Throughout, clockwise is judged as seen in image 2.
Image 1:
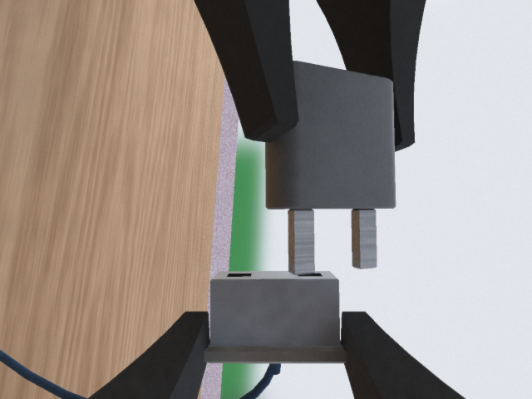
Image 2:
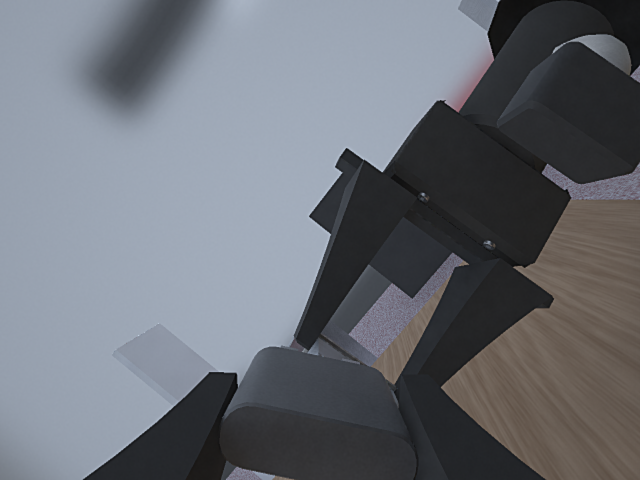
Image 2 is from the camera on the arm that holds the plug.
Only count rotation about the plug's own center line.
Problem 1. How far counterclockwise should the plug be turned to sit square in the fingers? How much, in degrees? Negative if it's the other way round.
11.4
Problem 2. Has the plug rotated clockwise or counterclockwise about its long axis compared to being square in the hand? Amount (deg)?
clockwise, 11.4°
